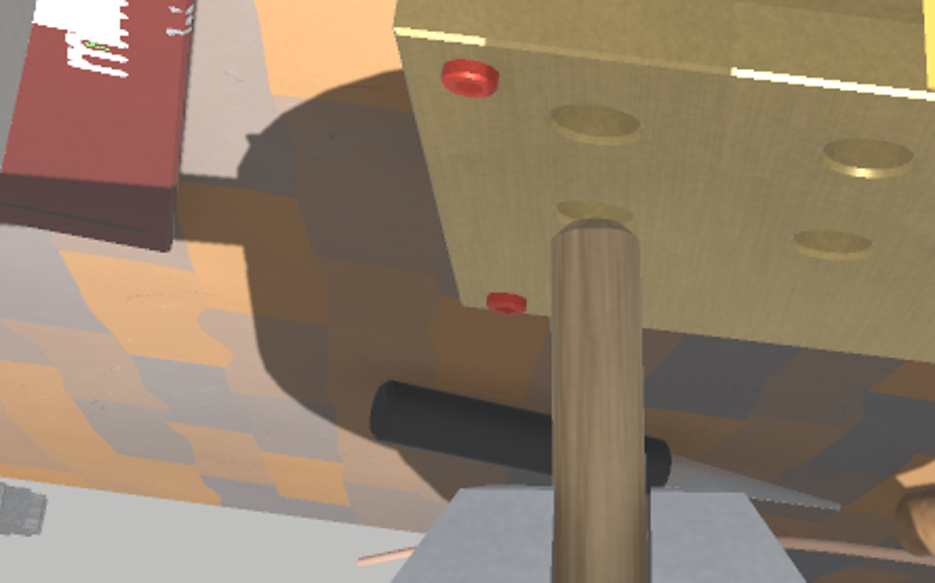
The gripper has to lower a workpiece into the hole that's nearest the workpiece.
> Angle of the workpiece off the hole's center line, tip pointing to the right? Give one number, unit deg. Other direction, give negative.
-8.0
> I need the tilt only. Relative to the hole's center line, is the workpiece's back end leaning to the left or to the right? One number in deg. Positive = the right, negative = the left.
8.0
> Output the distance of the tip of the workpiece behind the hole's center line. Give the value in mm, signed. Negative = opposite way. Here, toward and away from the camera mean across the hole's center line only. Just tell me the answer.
-7.3
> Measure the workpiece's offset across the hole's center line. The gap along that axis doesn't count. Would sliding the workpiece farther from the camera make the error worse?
No
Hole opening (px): (594, 125)
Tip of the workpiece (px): (594, 227)
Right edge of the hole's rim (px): (639, 131)
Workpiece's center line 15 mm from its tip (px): (598, 422)
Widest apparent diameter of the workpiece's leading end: 58 px
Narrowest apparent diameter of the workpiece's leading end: 19 px
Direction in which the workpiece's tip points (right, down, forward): [-0.03, -0.97, 0.23]
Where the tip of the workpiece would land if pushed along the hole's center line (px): (612, 91)
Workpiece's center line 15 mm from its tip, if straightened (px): (569, 420)
